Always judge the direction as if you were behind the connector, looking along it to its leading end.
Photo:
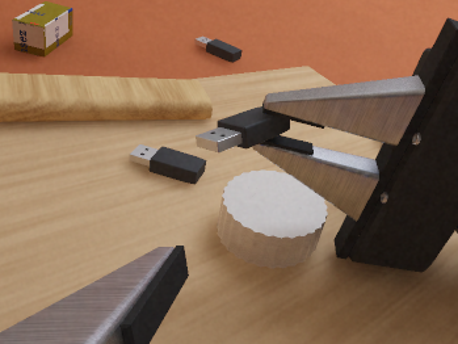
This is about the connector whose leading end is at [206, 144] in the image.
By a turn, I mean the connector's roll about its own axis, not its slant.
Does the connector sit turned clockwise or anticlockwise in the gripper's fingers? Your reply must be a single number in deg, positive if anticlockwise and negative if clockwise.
-24
